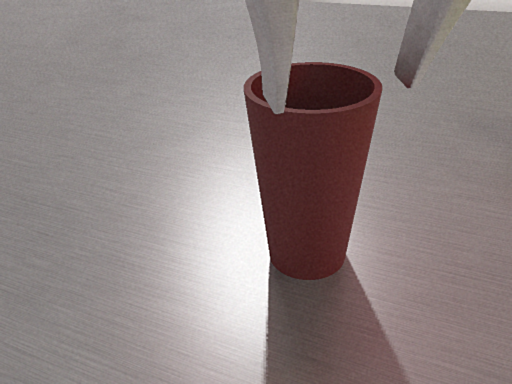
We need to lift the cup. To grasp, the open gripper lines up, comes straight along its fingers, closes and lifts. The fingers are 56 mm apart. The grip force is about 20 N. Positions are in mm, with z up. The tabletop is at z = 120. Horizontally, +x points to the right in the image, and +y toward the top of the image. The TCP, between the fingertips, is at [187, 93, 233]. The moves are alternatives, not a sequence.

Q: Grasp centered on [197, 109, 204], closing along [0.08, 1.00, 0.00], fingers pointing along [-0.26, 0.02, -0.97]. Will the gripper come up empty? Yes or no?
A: Yes

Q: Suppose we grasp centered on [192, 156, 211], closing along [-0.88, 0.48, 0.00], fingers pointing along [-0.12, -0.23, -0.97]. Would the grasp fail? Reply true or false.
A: true

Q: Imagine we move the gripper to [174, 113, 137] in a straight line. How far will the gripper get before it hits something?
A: About 37 mm

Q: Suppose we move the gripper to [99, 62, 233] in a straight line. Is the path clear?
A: Yes.

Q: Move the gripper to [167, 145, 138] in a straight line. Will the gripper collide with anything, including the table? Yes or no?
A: Yes
